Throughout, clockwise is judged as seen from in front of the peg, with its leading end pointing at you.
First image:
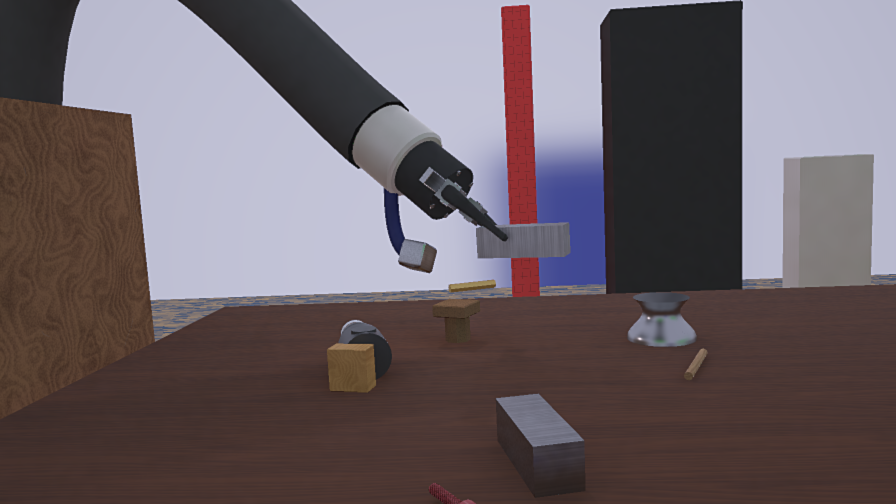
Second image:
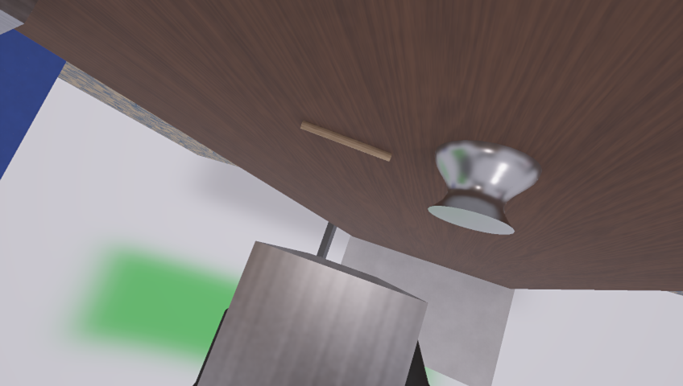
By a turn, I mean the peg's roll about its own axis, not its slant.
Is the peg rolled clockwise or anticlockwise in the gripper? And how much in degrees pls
Anticlockwise, 19.3°

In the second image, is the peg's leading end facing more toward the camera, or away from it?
Away
